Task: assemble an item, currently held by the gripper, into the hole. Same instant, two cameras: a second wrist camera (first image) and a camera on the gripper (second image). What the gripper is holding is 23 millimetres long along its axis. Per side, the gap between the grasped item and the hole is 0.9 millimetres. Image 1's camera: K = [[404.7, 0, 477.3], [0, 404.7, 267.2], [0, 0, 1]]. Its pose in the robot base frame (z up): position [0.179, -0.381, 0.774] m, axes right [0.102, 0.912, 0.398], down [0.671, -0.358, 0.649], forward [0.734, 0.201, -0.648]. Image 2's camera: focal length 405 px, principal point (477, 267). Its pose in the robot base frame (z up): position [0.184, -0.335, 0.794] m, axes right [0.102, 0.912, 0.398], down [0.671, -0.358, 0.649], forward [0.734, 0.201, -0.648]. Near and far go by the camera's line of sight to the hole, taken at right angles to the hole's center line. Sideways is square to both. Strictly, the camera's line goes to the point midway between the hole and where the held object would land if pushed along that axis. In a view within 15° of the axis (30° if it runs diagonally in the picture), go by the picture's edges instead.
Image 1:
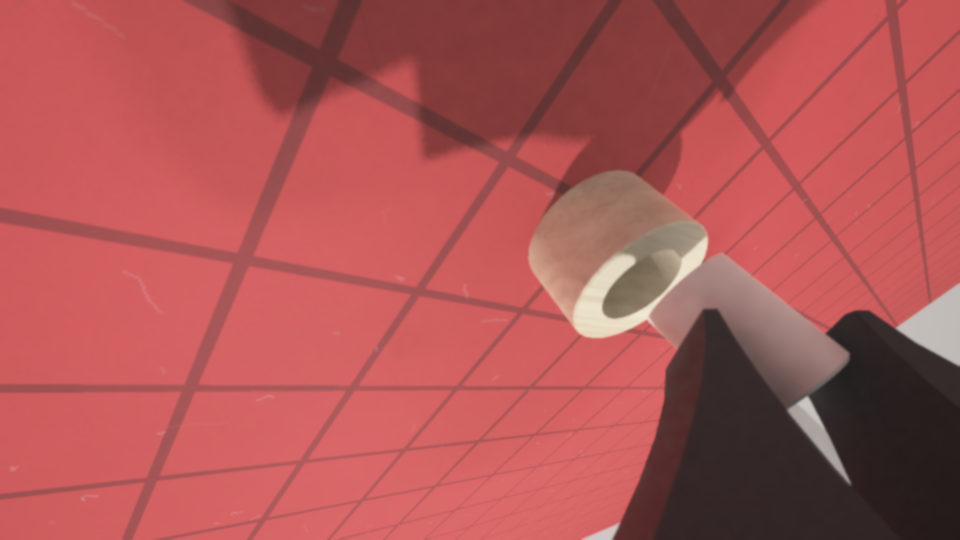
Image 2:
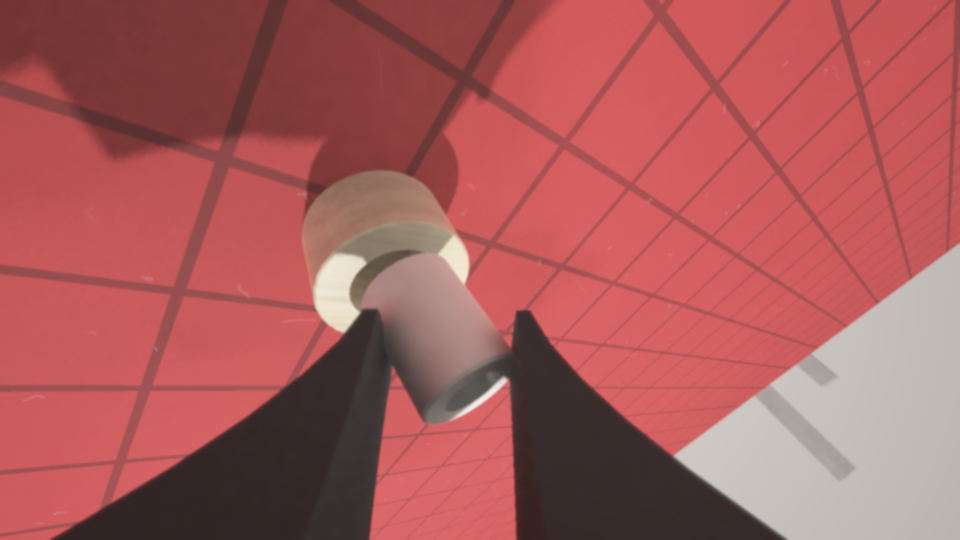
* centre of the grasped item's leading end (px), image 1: (685, 288)
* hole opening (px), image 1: (642, 286)
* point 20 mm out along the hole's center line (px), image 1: (717, 364)
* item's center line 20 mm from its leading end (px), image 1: (785, 378)
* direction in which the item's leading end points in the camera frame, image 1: [-0.53, -0.68, 0.50]
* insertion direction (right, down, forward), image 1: [-0.40, -0.65, 0.65]
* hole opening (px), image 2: (397, 286)
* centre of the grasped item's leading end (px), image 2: (407, 288)
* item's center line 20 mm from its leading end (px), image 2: (464, 378)
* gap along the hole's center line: 8 mm
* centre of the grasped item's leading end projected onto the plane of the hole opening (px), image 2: (396, 261)
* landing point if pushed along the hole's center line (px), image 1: (655, 261)
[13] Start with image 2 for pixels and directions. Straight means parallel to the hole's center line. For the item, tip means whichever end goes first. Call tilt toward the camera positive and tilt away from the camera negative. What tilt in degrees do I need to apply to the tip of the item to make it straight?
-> -9°
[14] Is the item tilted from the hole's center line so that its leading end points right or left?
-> left
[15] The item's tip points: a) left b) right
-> a
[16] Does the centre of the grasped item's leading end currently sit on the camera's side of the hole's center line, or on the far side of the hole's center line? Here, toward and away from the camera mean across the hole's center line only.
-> camera's side
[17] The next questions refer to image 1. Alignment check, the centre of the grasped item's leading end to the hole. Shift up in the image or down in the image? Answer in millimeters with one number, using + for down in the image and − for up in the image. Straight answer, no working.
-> 5
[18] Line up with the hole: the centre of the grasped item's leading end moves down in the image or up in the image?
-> down
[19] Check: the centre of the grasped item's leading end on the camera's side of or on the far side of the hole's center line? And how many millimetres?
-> camera's side, 5 mm
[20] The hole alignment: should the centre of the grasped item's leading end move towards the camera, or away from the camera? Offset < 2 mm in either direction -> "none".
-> away
